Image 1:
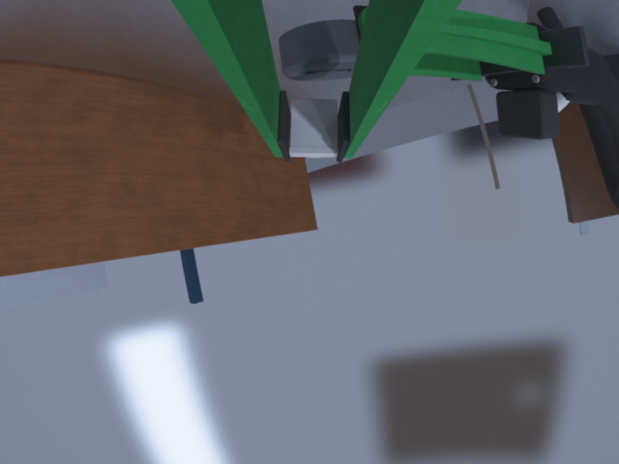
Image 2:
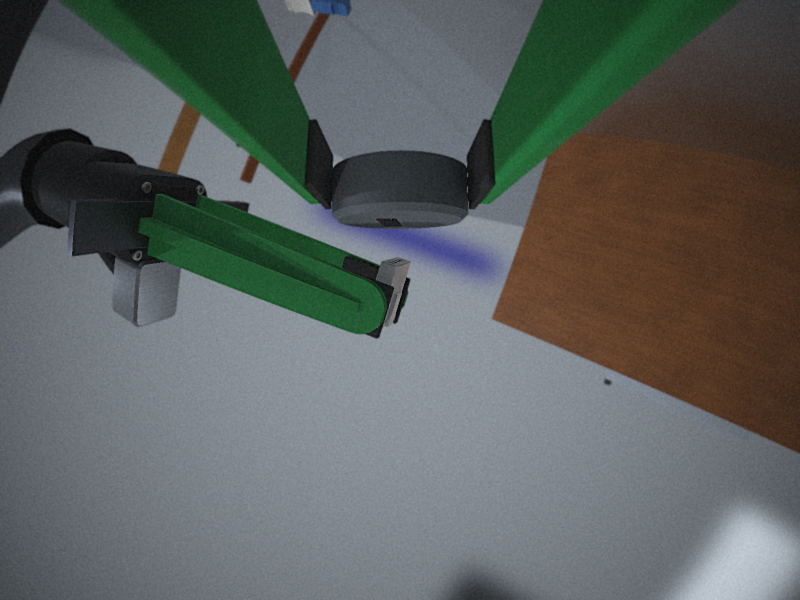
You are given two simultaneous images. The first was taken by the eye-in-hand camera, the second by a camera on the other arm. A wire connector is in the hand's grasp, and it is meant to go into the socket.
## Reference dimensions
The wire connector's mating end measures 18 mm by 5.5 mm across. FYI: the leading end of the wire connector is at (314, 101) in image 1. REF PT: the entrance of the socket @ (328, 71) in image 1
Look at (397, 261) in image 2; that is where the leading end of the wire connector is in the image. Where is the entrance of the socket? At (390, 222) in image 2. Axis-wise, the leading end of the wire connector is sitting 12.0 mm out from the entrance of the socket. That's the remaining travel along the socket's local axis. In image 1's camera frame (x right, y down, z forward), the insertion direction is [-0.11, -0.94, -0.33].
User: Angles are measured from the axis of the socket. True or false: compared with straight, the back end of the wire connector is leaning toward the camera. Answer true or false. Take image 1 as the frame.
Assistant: true
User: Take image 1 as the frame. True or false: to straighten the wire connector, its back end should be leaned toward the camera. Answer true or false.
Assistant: false
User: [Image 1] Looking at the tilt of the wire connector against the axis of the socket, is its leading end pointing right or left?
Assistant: right
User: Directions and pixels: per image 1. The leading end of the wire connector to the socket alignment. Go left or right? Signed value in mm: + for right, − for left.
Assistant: 7
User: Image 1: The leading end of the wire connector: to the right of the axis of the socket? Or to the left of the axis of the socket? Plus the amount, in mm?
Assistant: left, 7 mm
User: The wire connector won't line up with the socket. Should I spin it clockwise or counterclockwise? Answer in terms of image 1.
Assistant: Spin it 9° clockwise.
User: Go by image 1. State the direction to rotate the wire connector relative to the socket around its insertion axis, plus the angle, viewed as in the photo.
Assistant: clockwise, 9°
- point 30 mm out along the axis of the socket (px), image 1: (336, 143)
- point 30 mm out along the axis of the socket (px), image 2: (390, 317)
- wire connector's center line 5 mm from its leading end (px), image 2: (392, 275)
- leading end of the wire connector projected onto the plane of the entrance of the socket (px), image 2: (396, 225)
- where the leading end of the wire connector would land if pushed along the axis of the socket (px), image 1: (310, 72)
